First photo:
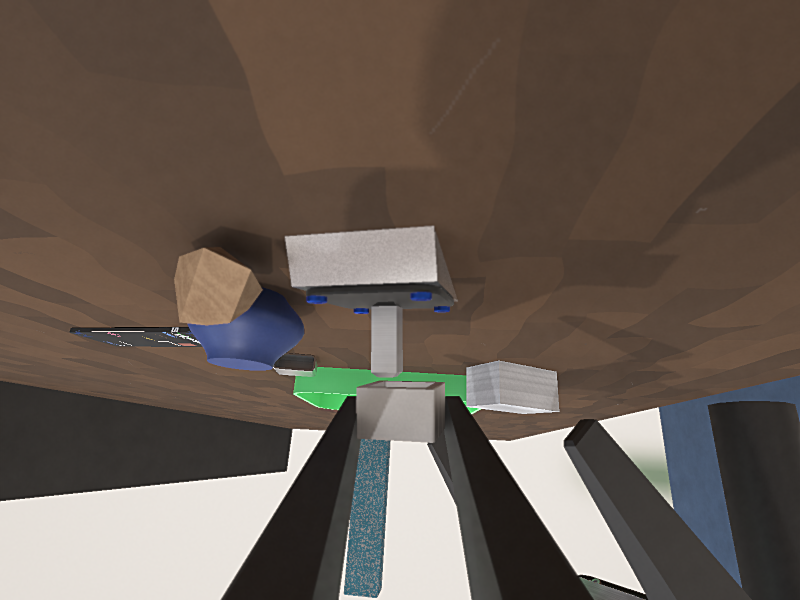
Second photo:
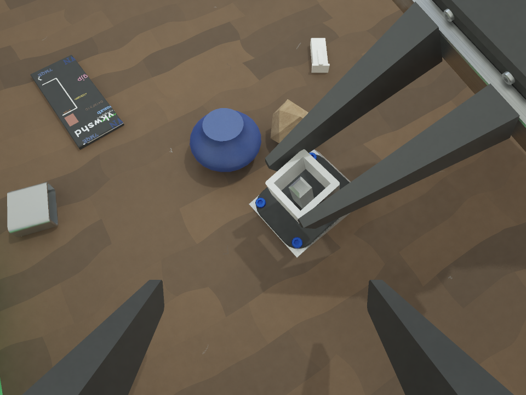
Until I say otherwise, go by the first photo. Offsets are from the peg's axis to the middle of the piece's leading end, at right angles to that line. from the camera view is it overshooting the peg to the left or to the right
to the right
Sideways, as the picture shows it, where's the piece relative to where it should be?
Too far right
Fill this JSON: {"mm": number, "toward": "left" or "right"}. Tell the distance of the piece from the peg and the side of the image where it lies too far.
{"mm": 5.6, "toward": "right"}
